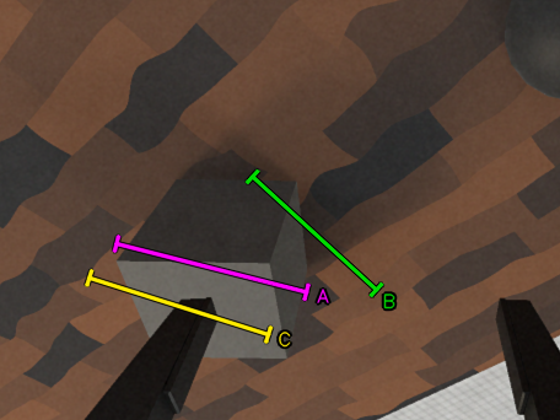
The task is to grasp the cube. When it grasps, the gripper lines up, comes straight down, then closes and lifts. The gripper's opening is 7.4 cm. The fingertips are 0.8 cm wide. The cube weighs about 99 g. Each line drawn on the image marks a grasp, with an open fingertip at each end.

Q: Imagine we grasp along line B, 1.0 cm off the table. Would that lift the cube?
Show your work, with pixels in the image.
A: Open fingertips: (252, 176) and (376, 289)
Way in: clear.
The fingers overlap it by 3.7 cm from their tips.
They meet a corner or a slope.
That's too steep for friction to hold.
Answer: No.
